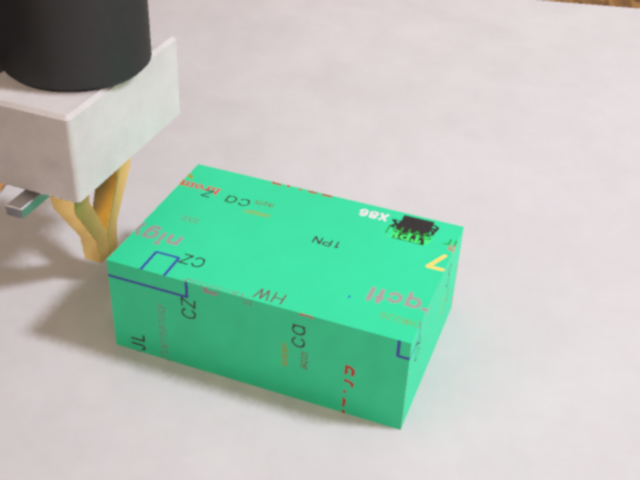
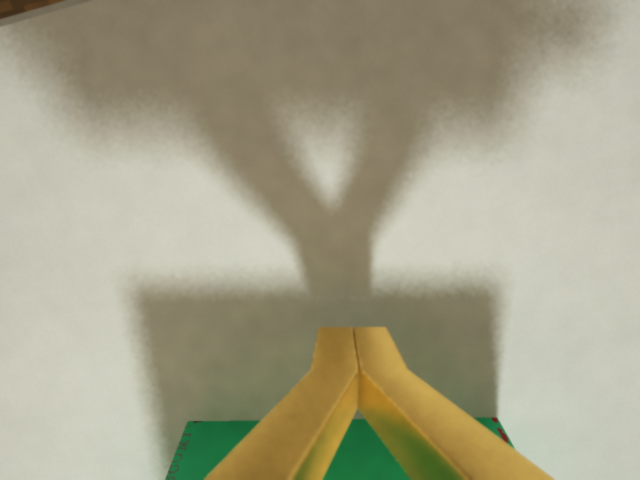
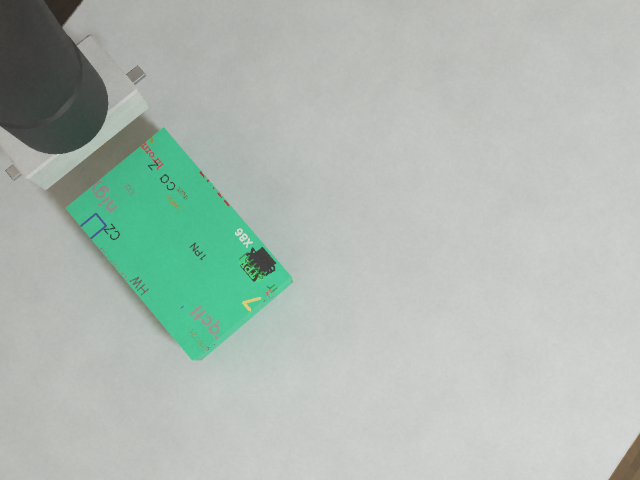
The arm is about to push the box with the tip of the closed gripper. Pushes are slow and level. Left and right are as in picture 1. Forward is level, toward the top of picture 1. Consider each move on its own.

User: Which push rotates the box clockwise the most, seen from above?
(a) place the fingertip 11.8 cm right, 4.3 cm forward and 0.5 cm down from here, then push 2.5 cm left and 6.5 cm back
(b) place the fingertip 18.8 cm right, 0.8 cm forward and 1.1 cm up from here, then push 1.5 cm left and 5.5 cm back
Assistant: (b)

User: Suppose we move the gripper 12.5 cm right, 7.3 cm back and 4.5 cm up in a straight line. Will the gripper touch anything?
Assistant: Yes.

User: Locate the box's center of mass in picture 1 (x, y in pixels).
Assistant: (290, 285)
